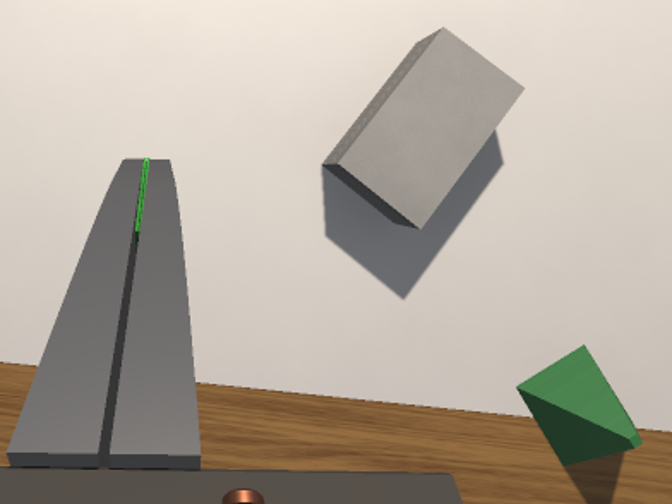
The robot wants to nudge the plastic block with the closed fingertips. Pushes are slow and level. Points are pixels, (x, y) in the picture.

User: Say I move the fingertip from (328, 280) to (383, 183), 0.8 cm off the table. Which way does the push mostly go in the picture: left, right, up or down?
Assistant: up

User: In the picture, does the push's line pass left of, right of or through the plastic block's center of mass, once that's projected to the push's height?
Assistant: Through it

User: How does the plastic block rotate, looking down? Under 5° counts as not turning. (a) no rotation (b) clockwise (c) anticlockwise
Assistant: a
